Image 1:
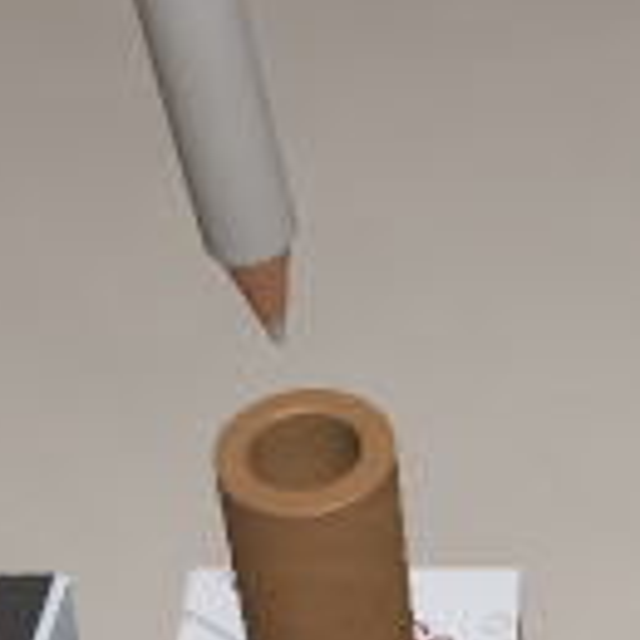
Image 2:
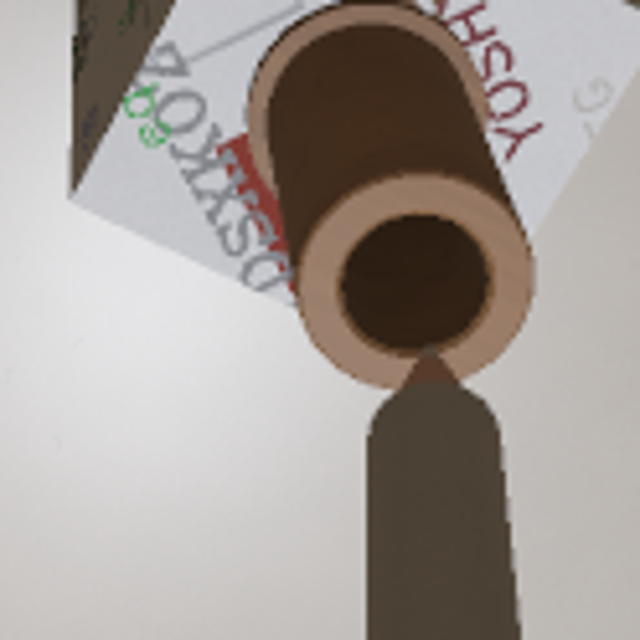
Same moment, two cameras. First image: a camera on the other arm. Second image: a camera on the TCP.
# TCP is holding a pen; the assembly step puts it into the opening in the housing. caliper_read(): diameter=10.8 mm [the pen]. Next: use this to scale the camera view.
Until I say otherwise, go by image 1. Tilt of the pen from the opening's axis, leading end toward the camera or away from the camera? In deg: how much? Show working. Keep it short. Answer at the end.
Leading end at (279, 342)
30 mm back along its center line: (225, 141)
If it were straight, that would be at (251, 131)
The difference has a component of 5.6 px toward the camera
At about 5.25 px/mm, that's 5.6 / 5.25 = 1.1 mm
Its tail end leans asin(1.1 / 30) = 2° that way, so its leading end points away from the camera
Answer: 2° away
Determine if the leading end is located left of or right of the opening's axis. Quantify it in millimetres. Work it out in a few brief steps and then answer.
Leading end at (279, 342), opening at (303, 447)
Gap along the axis ≈ 16.5 mm
Pushed straight in, it lands at (294, 445)
Its miss has a component of 8.6 px left
Scale that way ≈ 8.21 px/mm
Offset = 8.6 / 8.21 = 1.0 mm
Answer: 1.0 mm left
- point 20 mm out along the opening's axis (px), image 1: (286, 321)
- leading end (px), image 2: (429, 351)
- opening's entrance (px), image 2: (416, 285)
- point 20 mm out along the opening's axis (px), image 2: (443, 378)
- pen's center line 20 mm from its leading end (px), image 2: (434, 459)
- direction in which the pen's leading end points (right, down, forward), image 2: [0.00, -0.51, 0.86]
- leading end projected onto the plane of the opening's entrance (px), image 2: (407, 276)
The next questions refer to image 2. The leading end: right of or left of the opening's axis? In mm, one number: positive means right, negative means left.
-0.5
